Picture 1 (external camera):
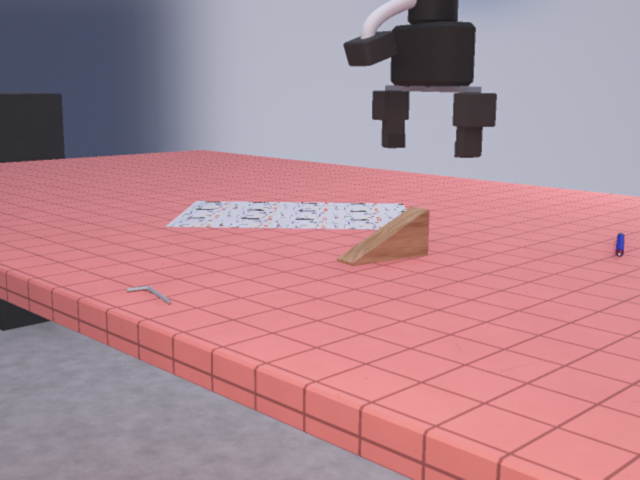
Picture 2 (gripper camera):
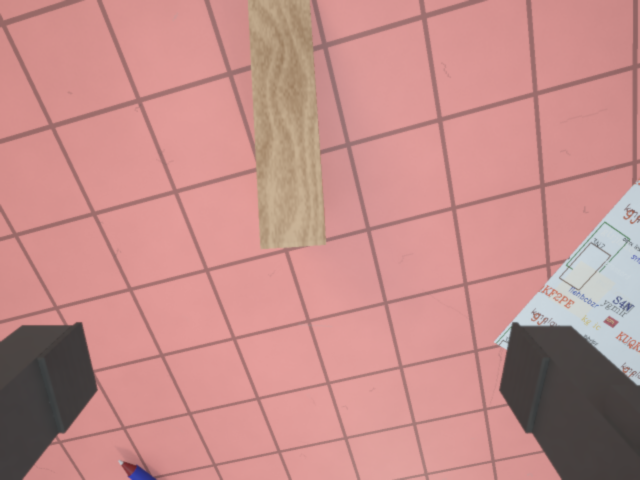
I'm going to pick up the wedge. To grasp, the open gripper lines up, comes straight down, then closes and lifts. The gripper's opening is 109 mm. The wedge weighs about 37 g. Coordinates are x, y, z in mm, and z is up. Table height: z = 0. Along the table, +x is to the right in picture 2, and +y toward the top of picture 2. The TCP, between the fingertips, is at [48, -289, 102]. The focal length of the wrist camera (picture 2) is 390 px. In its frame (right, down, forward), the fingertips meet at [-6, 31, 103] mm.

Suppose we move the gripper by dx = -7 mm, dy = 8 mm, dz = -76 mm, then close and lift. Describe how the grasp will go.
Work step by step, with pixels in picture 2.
Open fingertips: [165, 235] and [413, 235]
Their height above the table: 27 mm
Way in: clear.
The fingers overlap it by 20 mm from their tips.
Width at the pads: 25 mm
Once gripped, the pads press on it head-on.
Weight: about 37 g
Center of mass: [290, 150], 31 mm horizontally from the middle of where it's gripped
The pads can hold that.
Answer: It's held firmly, and lifts cleanly.

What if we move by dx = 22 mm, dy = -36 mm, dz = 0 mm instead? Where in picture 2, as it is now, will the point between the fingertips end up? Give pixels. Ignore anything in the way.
[373, 458]

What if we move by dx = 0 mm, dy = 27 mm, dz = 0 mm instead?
[296, 263]

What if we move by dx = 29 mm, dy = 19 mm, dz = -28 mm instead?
[393, 250]

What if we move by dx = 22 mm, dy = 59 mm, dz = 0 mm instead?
[394, 123]
